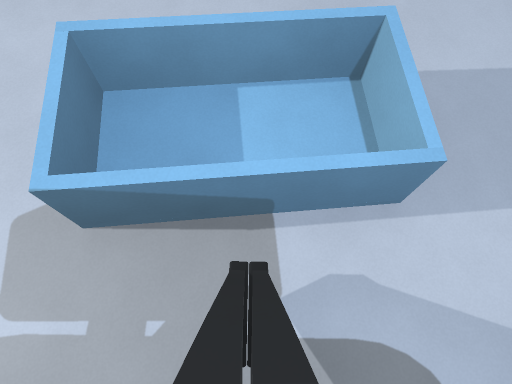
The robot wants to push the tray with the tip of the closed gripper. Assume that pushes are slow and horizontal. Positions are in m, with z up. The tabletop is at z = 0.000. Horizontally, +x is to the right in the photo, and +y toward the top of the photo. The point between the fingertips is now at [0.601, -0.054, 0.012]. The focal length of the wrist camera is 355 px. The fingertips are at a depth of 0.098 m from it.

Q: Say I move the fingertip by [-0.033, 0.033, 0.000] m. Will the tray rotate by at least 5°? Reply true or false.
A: true

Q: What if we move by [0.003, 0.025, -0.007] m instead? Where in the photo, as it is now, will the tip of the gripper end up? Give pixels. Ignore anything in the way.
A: [259, 203]

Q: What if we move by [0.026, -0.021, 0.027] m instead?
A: [387, 377]
